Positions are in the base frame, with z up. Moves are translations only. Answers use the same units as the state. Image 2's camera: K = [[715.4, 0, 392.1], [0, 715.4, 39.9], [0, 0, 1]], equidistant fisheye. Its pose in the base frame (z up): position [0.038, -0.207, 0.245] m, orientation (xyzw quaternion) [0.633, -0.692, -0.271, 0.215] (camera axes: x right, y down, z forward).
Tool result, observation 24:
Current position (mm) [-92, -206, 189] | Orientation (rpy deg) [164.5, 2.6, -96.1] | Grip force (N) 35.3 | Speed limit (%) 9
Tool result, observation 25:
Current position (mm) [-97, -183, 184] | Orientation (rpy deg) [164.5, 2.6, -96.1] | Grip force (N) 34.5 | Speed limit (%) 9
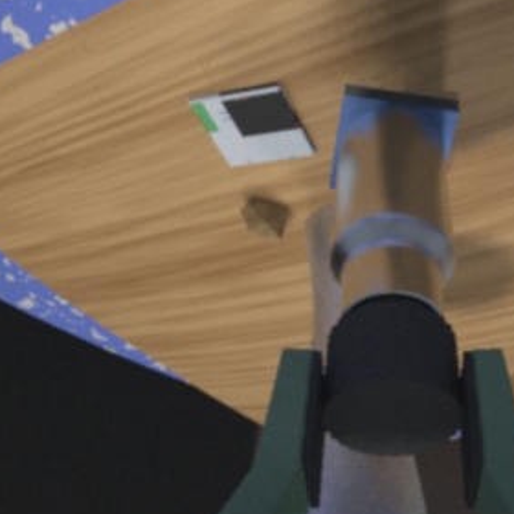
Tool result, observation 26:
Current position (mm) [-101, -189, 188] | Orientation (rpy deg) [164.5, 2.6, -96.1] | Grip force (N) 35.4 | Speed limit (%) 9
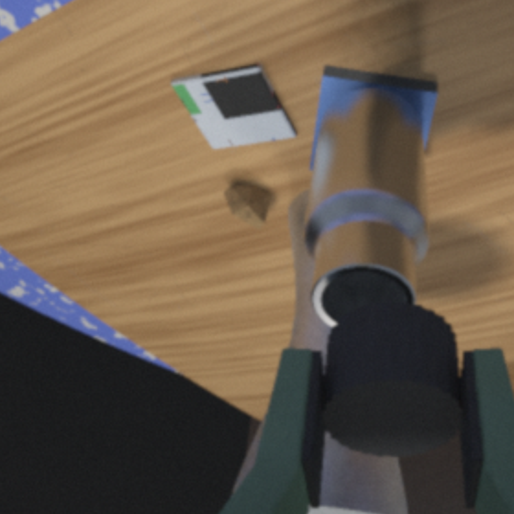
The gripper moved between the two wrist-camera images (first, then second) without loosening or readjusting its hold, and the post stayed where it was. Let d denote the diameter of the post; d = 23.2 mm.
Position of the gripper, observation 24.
[-92, -206, 189]
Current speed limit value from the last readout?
9%
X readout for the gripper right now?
-101
